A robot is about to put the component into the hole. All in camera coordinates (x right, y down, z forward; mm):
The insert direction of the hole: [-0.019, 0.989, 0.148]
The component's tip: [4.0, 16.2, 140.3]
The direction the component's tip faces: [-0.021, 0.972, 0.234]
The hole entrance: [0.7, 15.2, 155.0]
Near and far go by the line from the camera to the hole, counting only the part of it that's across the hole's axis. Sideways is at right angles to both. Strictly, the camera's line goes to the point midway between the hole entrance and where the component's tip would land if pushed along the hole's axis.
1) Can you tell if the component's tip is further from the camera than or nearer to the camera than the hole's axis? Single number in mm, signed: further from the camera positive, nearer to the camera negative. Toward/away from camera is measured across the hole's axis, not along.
-14.6
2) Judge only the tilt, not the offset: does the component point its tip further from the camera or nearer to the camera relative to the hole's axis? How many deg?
further, 5°
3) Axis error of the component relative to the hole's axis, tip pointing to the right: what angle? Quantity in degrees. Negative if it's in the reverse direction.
0
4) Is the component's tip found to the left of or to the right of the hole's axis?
right
